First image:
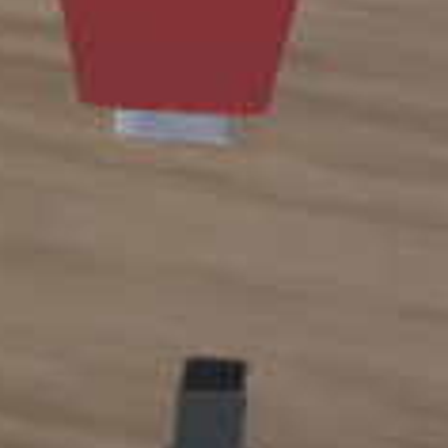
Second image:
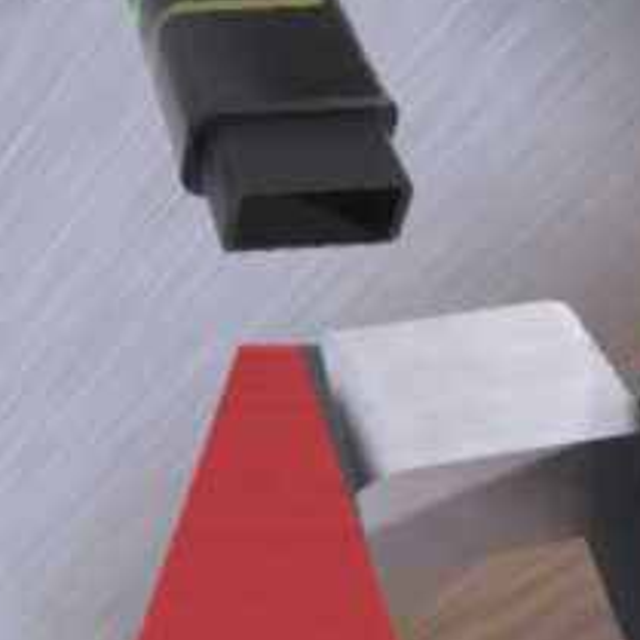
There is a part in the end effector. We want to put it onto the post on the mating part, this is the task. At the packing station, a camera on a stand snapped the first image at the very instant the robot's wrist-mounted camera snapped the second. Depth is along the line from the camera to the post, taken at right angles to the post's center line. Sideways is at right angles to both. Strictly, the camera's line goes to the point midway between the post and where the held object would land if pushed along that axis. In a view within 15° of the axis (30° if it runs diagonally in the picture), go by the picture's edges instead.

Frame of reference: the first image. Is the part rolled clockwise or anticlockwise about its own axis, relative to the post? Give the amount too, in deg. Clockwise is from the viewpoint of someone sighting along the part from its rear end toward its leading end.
0 deg
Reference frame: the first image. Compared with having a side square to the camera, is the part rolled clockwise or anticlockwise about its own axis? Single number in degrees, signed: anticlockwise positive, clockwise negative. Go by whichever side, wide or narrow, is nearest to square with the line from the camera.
-2
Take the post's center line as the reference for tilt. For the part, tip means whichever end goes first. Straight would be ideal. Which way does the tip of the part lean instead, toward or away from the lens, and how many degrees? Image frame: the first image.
Toward the lens, 6°
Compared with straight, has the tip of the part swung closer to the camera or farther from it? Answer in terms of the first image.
closer
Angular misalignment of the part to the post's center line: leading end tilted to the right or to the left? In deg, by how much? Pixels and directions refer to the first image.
1 deg left
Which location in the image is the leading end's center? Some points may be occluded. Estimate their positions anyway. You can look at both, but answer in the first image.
(177, 134)
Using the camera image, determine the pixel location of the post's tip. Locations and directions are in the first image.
(214, 375)
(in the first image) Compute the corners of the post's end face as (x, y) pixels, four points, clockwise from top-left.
(185, 355), (250, 359), (244, 396), (176, 391)
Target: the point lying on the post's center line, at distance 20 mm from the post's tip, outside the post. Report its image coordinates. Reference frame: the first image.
(227, 187)
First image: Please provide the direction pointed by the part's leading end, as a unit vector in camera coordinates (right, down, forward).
[-0.09, 1.00, 0.02]
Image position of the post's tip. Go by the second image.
(316, 218)
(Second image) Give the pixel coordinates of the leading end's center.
(418, 372)
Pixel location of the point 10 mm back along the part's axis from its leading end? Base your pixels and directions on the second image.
(476, 476)
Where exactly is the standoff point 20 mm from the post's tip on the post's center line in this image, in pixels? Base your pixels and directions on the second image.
(379, 375)
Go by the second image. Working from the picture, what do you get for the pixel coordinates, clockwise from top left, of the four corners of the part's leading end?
(291, 334), (585, 292), (528, 405), (263, 446)
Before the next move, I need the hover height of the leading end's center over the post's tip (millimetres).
25.2
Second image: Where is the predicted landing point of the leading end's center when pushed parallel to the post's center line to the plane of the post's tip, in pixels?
(329, 166)
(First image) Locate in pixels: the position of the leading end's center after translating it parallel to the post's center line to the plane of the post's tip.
(160, 371)
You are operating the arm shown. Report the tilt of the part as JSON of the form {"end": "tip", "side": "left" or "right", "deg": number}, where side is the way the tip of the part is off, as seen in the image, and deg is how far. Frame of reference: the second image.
{"end": "tip", "side": "left", "deg": 5}
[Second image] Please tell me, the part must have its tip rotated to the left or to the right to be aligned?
To the right.
